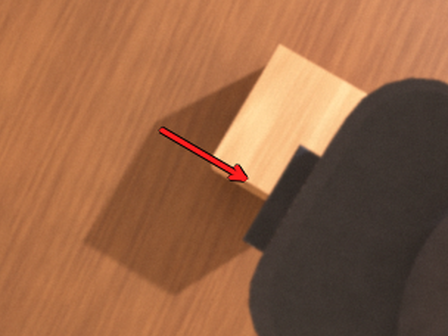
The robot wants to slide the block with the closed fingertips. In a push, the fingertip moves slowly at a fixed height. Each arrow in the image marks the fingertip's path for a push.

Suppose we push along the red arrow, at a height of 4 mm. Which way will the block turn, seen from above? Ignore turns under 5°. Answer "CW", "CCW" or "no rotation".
CCW
